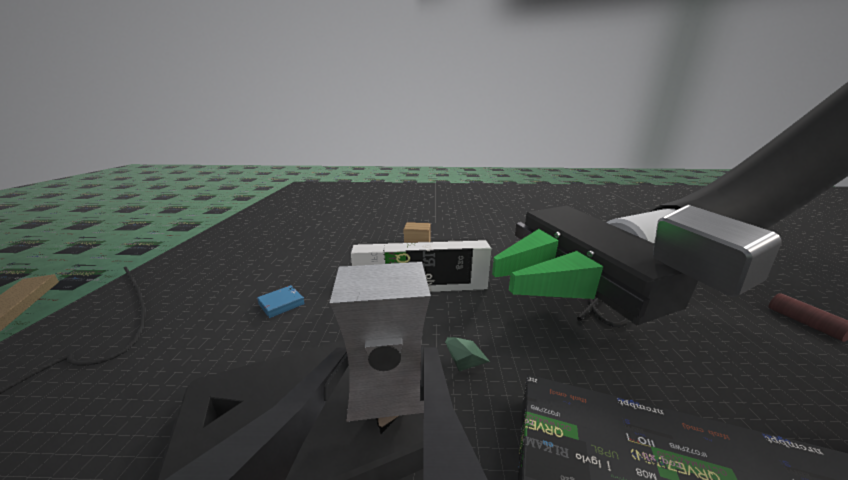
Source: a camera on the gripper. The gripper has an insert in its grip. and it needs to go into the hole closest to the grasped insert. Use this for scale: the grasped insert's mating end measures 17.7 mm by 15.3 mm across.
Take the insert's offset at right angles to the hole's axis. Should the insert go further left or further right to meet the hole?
left

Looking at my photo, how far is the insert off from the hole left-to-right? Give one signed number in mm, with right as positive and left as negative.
+1.5 mm

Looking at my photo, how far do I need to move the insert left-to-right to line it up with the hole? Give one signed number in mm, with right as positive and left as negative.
-1.5 mm

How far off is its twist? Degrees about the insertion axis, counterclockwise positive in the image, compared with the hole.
-16

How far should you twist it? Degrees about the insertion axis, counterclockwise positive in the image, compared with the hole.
+16

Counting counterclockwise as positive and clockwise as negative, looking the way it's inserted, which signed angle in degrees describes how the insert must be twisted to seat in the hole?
16°
